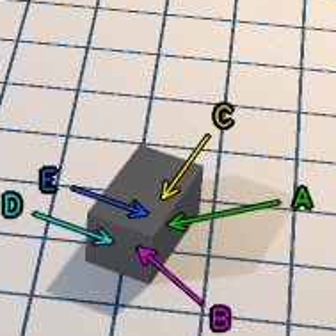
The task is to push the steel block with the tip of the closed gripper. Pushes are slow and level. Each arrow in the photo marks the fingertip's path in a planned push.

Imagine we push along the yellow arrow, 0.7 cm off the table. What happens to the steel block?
It slides along with almost no turn.
